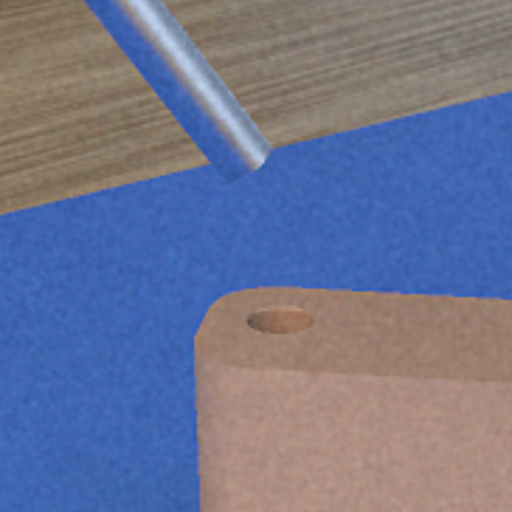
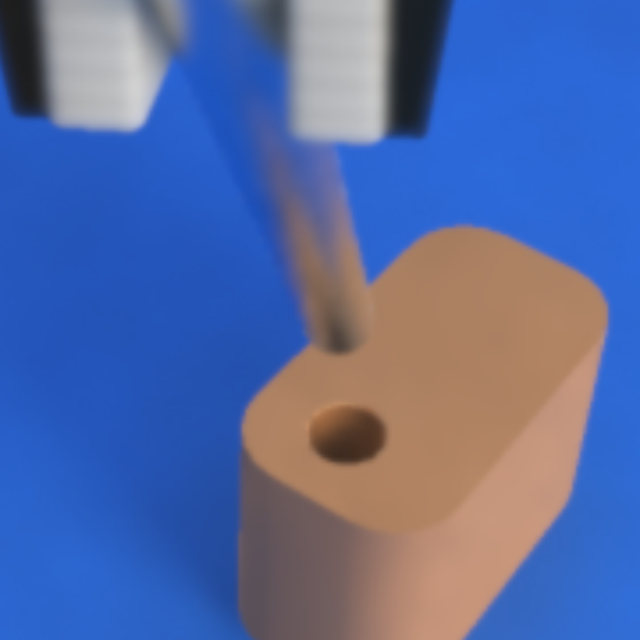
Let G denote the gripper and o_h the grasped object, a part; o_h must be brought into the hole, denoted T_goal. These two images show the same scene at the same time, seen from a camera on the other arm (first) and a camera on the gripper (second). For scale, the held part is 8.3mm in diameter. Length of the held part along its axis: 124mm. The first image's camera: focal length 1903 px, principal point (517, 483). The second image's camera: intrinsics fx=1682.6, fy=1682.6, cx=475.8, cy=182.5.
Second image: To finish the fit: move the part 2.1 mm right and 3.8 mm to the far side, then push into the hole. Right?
Not yet. Tilt the part's upper end 4.2 degrees right and 34.5 degrees to the far side, pivoting on its leading end. Then make that move, and guide it straight in.
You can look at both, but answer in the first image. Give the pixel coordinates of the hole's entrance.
(280, 319)
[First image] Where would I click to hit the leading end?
(246, 161)
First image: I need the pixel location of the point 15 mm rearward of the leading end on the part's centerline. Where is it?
(183, 79)
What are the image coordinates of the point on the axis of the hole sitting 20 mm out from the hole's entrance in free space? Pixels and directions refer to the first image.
(278, 189)
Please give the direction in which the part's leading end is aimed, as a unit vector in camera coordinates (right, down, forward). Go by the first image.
[0.50, 0.65, 0.57]
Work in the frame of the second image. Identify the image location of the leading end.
(338, 318)
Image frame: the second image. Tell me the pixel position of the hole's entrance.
(346, 432)
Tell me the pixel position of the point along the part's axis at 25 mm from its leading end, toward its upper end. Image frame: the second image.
(322, 272)
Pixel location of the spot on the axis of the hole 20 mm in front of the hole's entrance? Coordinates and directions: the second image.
(355, 320)
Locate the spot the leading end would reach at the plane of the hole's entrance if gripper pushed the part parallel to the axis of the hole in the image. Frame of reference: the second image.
(328, 455)
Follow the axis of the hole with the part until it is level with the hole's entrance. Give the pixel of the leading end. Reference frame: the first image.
(251, 318)
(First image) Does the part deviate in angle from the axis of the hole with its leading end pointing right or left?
Right
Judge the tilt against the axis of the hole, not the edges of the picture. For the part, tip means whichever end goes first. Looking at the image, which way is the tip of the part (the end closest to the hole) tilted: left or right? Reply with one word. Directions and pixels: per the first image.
right
